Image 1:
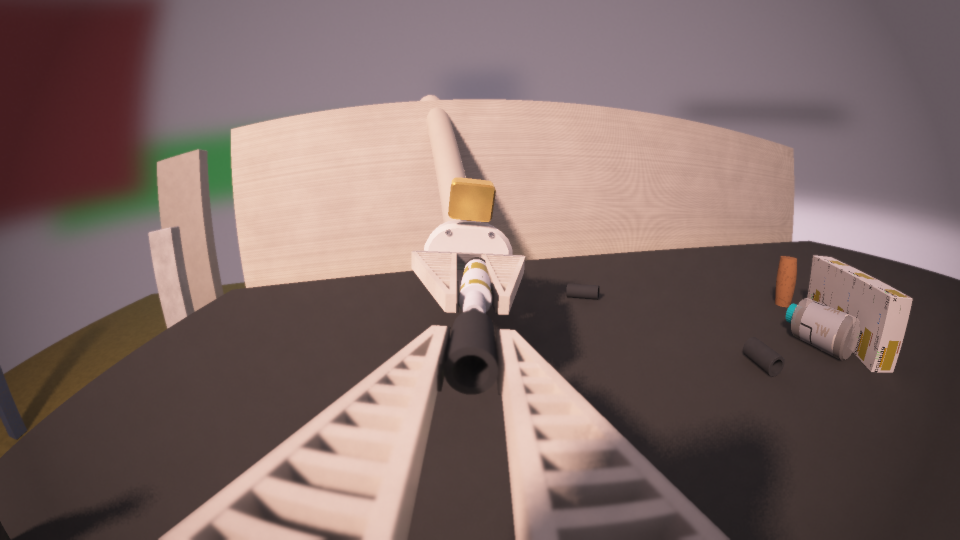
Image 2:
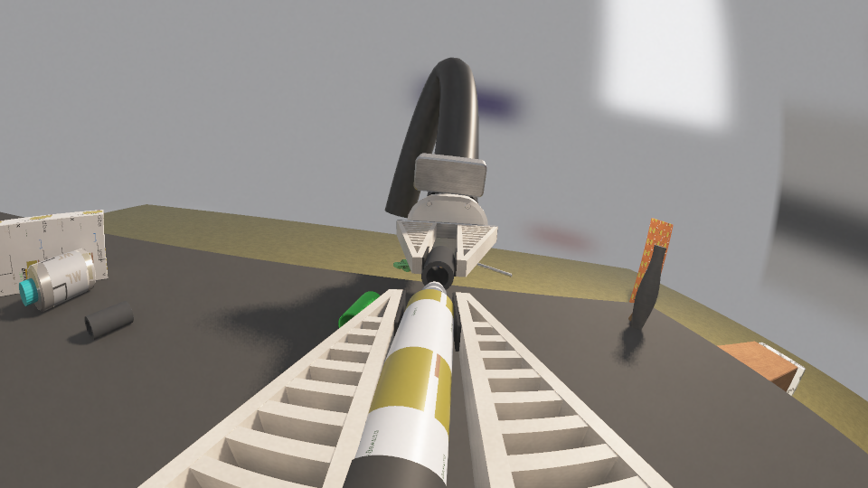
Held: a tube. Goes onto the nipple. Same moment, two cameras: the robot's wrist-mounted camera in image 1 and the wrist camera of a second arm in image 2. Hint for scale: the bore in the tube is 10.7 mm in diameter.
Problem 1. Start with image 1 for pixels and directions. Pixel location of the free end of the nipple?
[474, 313]
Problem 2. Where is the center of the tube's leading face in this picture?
[473, 329]
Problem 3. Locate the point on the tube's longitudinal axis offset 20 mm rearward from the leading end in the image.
[472, 350]
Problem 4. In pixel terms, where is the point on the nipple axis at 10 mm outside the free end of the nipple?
[473, 321]
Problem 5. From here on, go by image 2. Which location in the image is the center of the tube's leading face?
[437, 276]
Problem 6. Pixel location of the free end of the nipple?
[434, 290]
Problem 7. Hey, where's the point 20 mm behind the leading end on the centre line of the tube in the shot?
[439, 265]
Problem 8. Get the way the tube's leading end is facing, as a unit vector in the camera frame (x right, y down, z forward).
[-0.07, 0.24, -0.97]
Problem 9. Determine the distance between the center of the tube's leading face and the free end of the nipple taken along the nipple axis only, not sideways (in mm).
19.1
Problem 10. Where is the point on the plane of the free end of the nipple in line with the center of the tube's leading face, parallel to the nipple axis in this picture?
[434, 290]
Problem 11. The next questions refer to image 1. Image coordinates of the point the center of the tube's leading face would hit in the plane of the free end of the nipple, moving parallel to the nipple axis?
[474, 313]
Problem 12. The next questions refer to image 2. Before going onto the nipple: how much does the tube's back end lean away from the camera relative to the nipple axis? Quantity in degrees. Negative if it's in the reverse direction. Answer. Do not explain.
0
